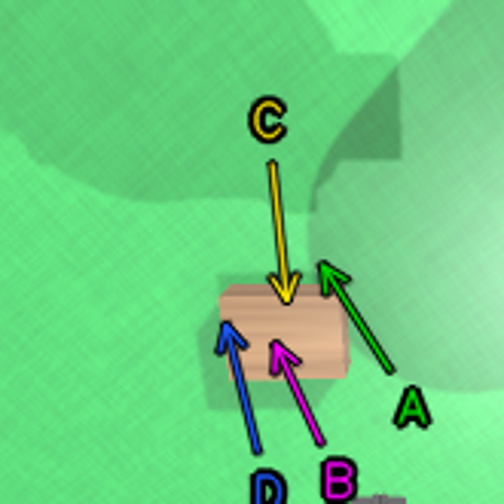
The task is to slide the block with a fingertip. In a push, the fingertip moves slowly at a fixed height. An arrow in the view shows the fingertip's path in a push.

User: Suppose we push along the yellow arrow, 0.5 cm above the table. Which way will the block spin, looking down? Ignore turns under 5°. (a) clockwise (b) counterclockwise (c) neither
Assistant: c

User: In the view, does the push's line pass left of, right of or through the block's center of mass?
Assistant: Through it

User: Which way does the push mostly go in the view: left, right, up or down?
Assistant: down

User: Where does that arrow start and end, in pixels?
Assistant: From [272, 163] to [286, 300]
